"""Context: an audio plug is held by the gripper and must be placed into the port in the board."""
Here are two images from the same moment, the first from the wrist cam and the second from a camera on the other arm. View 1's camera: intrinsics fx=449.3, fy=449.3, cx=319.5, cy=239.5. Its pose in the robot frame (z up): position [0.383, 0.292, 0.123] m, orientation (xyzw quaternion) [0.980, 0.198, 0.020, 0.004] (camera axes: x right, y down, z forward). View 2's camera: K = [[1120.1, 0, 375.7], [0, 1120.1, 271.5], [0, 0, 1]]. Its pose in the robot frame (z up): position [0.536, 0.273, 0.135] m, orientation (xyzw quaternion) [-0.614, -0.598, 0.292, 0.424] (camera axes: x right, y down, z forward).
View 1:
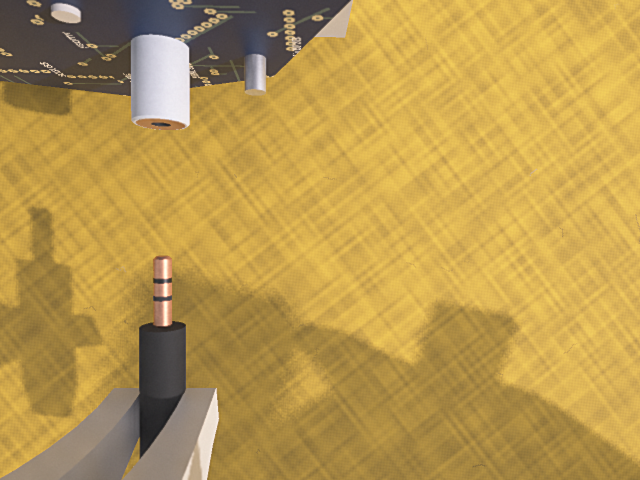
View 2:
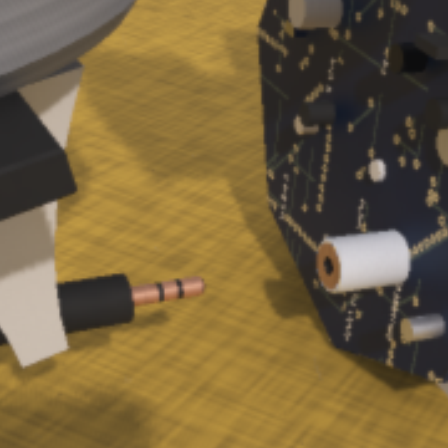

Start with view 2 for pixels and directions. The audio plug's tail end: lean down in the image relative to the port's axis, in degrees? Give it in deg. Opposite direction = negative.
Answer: 2
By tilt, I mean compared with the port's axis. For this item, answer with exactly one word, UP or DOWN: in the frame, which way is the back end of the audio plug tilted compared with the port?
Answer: DOWN
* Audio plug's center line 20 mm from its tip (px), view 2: [92, 303]
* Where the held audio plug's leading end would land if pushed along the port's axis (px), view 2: [328, 268]
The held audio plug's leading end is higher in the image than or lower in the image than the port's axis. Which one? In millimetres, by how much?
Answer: 0 mm
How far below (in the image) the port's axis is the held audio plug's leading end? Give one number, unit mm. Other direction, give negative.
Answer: 0
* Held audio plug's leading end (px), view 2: [202, 285]
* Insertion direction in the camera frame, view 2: [0.86, -0.12, 0.49]
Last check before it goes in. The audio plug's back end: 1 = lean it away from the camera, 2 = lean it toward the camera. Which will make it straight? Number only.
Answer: 2
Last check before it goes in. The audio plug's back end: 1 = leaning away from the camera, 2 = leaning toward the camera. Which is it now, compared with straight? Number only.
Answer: 1
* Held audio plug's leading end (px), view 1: [162, 256]
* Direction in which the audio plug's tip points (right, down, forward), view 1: [0.02, -1.00, -0.06]
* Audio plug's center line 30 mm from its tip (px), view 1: [162, 404]
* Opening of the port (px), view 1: [161, 124]
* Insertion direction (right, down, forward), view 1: [0.00, -1.00, -0.01]
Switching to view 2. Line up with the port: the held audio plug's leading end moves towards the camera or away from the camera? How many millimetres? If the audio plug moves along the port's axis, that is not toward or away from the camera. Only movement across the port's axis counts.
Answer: 0 mm
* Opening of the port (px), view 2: [328, 265]
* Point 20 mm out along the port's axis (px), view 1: [161, 227]
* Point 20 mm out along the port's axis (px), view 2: [231, 278]
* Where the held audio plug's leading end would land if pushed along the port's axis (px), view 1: [162, 125]
